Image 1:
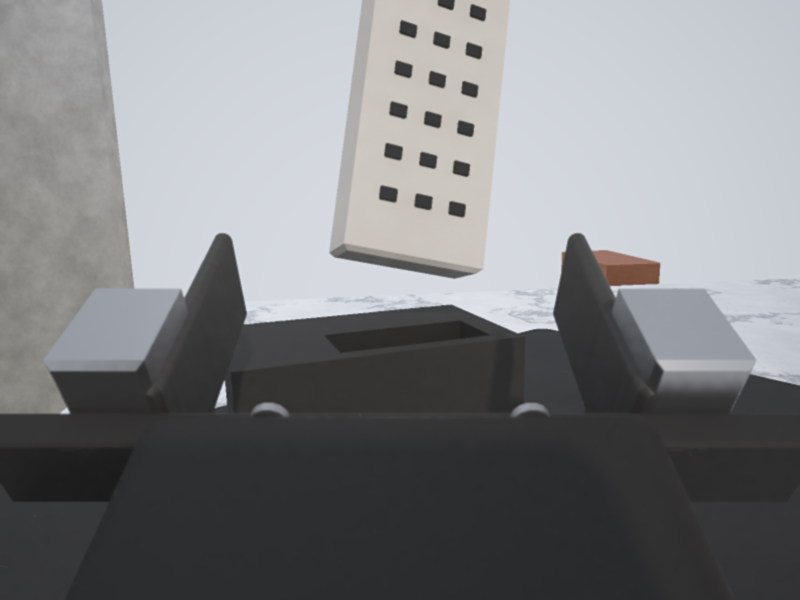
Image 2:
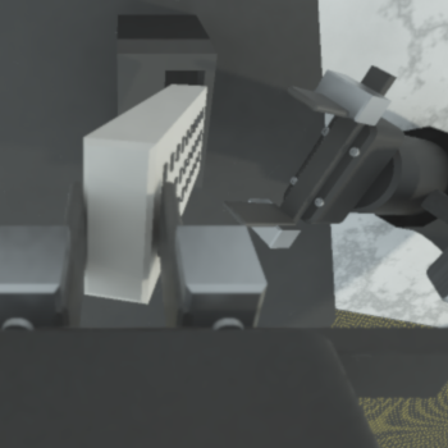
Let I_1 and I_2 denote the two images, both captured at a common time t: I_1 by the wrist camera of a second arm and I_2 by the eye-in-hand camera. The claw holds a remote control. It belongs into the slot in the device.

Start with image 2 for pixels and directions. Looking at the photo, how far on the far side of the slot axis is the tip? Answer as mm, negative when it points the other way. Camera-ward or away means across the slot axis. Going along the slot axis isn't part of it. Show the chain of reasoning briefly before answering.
Image 2: tip at (186, 127), slot at (182, 112)
Image 1: tip at (405, 265), slot at (406, 335)
Let g be the gap along the axis, d the offset away from image 2's camera, and s the offset to the right in image 2
s ≈ 0.0 mm
In image 2 it looks 7.9 mm out along the axis: 0.39 g + 0.92 d = 7.9
In image 1 it looks 20.0 mm out along the axis: 0.97 g - 0.16 d - 0.2 s = 20.0
Solving: g = 20.6 mm, d = -0.1 mm
Final answer: -0.1
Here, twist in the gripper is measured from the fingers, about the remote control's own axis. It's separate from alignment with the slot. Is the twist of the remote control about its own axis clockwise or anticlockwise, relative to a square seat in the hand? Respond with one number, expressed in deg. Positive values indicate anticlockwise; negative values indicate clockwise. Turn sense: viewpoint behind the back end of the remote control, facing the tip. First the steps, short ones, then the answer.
Across its tip, its midline runs from (172, 126) to (200, 128)
Square in the fingers, that would run from (172, 127) to (200, 128)
So it's rolled about 2° clockwise
Final answer: -2
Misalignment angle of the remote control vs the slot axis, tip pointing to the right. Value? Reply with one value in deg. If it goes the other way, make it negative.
9
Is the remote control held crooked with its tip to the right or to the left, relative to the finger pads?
right
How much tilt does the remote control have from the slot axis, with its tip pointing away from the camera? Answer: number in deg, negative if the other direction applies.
17
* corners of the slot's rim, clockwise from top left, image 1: (323, 335), (460, 320), (491, 335), (340, 353)
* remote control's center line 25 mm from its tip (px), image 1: (414, 182)
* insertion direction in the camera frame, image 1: [0.02, 0.98, 0.19]
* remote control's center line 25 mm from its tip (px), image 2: (179, 137)
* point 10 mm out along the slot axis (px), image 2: (184, 119)
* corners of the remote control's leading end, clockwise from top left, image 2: (175, 87), (204, 89), (196, 166), (169, 163)
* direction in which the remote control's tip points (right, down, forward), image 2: [0.24, -0.38, 0.89]
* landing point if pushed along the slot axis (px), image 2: (182, 112)
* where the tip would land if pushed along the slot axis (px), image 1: (406, 335)
